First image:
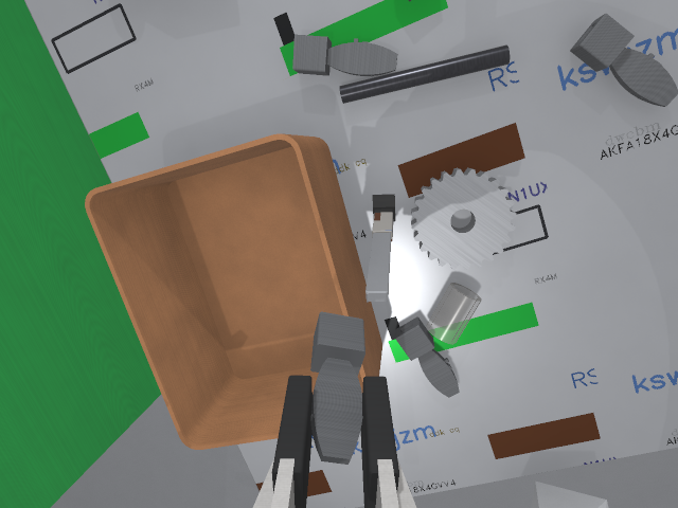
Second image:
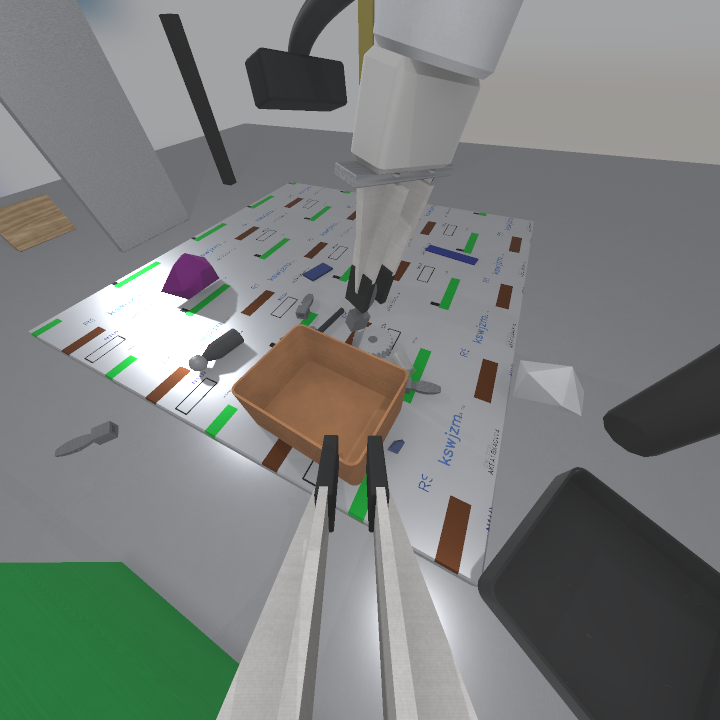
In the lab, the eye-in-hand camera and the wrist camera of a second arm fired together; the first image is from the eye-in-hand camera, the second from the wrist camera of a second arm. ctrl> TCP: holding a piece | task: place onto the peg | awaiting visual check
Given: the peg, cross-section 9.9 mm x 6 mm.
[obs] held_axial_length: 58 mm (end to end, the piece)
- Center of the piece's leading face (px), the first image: (338, 328)
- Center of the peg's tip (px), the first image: (376, 297)
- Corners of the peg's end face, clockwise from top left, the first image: (365, 292), (387, 292), (387, 302), (366, 302)
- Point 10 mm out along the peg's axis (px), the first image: (375, 311)
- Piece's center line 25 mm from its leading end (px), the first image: (337, 374)
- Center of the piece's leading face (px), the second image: (355, 325)
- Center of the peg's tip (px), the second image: (360, 328)
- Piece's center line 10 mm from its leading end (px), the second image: (357, 319)
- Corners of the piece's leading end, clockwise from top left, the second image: (344, 321), (359, 318), (365, 328), (351, 332)
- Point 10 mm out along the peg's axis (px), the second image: (362, 323)
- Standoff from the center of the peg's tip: 20.7 mm
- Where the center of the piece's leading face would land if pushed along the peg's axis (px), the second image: (352, 335)
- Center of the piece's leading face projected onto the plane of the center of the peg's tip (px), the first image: (344, 298)
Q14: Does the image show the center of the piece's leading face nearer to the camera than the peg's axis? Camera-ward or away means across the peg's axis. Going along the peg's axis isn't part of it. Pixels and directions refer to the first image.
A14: No
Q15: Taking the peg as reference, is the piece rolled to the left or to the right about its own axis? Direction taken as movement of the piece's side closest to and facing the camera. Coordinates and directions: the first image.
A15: Right
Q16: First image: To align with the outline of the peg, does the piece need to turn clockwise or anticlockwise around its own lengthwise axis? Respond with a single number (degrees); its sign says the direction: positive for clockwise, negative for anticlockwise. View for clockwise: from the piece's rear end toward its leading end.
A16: -18
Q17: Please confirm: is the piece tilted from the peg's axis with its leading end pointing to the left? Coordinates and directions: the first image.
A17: Yes
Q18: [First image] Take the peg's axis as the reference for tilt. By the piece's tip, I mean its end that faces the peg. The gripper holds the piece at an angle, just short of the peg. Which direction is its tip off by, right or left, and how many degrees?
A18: Left, 7 degrees
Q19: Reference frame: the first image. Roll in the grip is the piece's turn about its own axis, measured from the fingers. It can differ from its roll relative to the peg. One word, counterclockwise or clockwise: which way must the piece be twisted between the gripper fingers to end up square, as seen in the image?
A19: counterclockwise
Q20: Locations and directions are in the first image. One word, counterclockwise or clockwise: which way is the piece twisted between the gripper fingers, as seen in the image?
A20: clockwise
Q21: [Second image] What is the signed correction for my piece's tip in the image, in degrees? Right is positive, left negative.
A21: 4°
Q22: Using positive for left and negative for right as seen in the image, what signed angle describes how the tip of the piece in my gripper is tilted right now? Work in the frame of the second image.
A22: 4°
